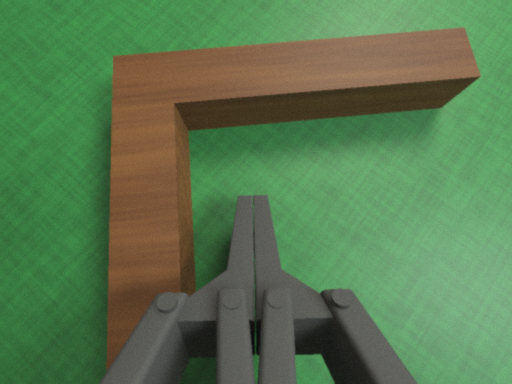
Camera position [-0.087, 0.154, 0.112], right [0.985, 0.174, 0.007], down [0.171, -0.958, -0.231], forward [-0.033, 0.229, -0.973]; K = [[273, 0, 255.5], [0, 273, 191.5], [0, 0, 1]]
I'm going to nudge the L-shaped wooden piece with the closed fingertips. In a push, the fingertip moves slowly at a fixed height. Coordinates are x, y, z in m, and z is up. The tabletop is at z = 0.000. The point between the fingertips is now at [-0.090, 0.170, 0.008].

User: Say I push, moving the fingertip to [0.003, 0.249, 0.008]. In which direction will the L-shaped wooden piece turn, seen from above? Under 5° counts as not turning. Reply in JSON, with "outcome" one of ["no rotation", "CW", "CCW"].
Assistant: {"outcome": "no rotation"}
